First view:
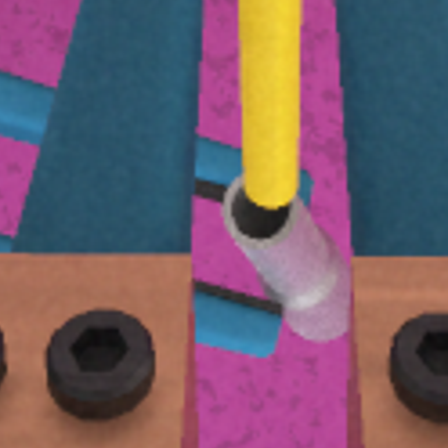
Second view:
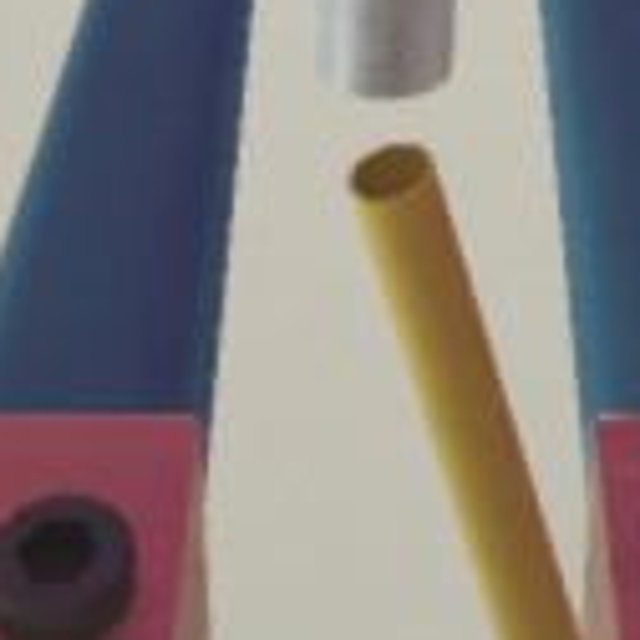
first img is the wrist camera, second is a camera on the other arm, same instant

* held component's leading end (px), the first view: (270, 182)
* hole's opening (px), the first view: (260, 208)
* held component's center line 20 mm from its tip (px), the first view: (270, 105)
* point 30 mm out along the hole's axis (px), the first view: (221, 149)
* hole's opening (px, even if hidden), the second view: (382, 62)
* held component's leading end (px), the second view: (390, 172)
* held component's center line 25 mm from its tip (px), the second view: (456, 379)
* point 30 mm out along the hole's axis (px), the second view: (372, 357)
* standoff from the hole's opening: 13.3 mm
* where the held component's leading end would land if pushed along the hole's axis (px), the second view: (395, 41)
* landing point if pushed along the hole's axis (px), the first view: (285, 206)

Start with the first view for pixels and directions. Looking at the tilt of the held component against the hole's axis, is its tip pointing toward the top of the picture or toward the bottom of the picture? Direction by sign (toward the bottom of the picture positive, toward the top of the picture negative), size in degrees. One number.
+14

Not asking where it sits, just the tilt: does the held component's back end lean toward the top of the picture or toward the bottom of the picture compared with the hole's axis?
up

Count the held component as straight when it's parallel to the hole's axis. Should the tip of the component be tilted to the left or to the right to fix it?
The tip should be tilted to the right.

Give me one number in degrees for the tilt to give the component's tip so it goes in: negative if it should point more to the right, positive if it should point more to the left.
-10°
